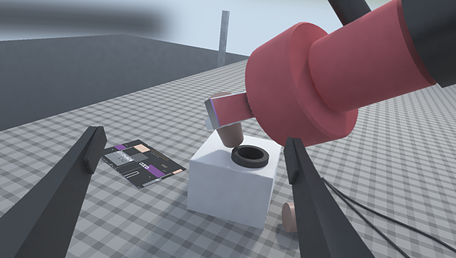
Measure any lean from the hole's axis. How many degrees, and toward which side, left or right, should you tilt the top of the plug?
17.6 degrees, right
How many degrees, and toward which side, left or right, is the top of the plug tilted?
17.6 degrees, left
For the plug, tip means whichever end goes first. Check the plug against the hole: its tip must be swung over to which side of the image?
Left
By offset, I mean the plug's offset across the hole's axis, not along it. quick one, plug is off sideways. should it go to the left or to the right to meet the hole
to the right
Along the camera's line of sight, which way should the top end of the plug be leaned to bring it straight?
Away from the camera
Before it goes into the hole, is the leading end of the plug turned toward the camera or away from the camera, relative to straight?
away
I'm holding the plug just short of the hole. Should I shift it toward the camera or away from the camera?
I should shift it toward the camera.
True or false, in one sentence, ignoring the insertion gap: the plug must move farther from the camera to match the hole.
False, it must not move farther from the camera.
